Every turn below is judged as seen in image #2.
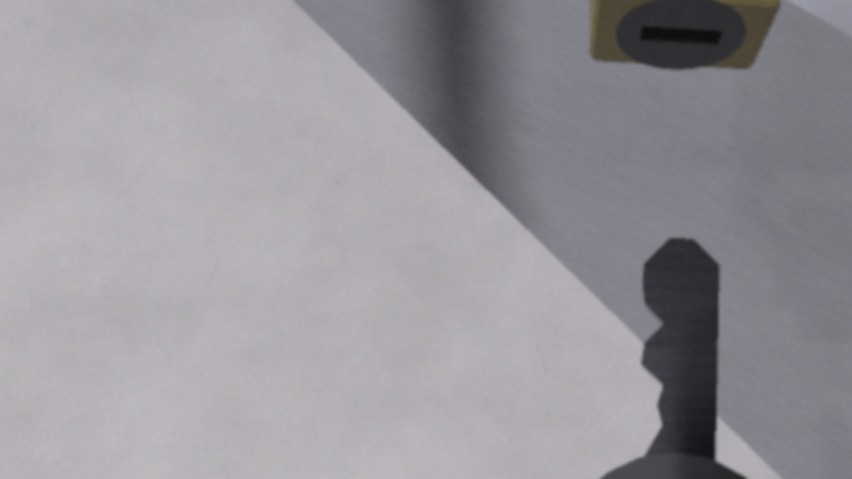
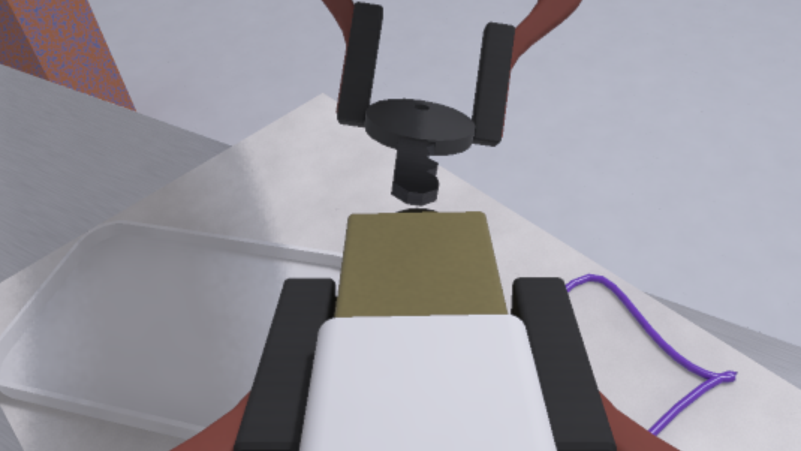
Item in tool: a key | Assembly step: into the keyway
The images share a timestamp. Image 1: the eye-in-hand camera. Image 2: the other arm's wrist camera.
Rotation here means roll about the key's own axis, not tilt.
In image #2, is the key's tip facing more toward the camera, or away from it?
toward
